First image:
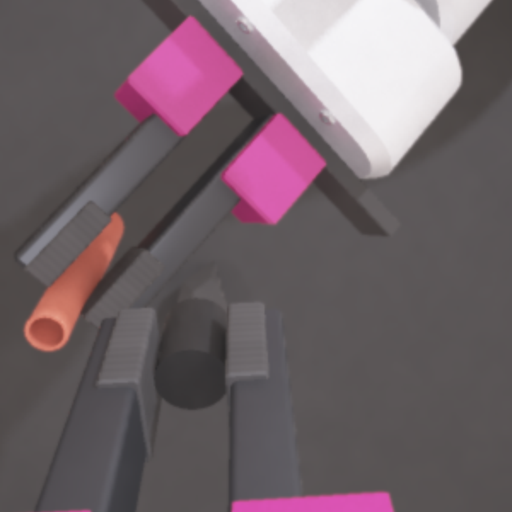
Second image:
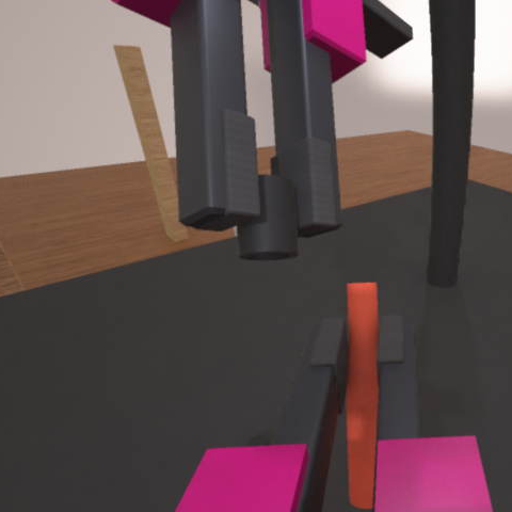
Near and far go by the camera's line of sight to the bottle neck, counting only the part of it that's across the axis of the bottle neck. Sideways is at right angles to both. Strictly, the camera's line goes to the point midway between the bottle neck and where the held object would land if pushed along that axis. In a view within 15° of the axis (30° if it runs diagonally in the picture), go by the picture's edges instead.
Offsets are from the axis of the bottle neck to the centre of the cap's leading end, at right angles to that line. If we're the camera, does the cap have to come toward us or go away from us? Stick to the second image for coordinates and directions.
away from us
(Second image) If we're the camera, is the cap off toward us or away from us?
toward us
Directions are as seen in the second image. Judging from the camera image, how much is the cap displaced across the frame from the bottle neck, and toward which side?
27.2 mm toward the left
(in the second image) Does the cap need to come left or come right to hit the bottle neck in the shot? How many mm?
Right, 27.2 mm
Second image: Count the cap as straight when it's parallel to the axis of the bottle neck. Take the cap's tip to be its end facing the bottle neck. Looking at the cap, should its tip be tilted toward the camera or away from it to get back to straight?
away
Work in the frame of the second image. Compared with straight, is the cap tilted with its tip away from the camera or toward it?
It's tilted with its tip toward the camera.
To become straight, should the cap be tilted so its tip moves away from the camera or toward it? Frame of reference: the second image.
It should be tilted so its tip moves away from the camera.
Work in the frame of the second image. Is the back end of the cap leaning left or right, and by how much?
Left, 2°
